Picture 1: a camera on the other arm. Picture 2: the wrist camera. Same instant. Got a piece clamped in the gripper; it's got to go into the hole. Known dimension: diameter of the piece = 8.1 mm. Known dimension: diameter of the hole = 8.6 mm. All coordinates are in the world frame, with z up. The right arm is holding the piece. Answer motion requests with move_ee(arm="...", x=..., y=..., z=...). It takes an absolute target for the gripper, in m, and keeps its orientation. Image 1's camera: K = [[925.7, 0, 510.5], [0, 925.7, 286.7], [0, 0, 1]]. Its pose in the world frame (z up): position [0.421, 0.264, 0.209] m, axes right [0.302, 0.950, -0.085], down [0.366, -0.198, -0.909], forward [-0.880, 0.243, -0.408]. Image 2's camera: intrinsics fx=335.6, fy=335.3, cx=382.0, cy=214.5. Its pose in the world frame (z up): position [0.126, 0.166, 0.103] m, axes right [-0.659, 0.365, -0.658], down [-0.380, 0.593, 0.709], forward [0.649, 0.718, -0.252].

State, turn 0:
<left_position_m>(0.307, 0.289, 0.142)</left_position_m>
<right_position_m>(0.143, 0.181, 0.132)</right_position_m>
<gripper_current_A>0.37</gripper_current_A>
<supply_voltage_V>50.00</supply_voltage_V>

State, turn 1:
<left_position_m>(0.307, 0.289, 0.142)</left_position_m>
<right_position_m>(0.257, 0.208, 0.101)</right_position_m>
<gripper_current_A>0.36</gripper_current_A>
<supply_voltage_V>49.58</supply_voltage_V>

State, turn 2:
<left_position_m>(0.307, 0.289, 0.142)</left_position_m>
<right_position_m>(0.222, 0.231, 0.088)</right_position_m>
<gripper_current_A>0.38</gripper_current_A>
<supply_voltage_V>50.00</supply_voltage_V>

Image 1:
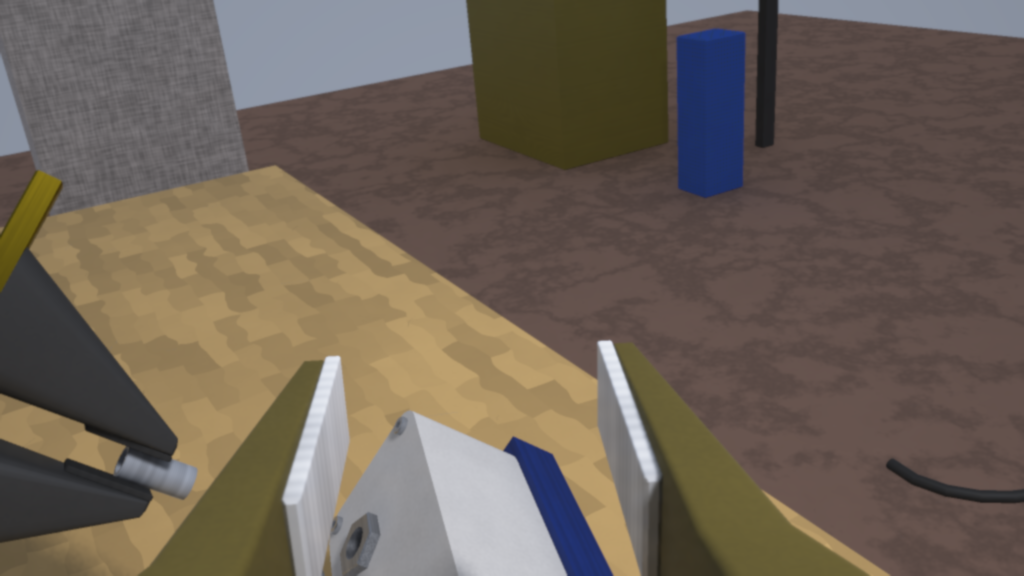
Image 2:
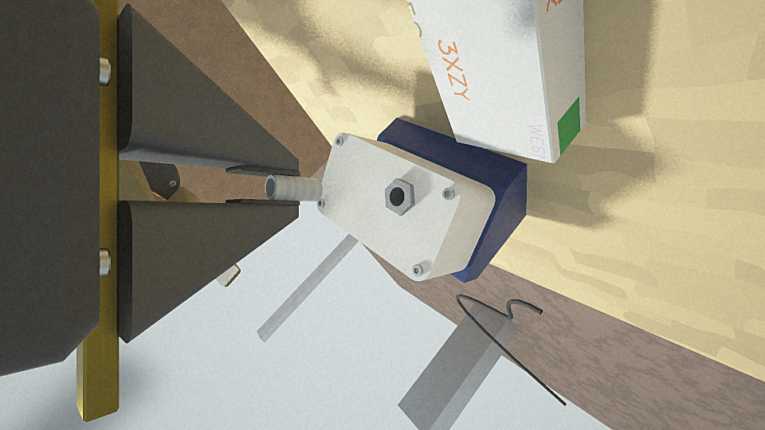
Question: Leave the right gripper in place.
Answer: move_ee(arm="right", x=0.222, y=0.231, z=0.088)
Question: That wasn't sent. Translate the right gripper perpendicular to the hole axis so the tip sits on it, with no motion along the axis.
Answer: move_ee(arm="right", x=0.222, y=0.231, z=0.088)
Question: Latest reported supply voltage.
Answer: 50.00 V
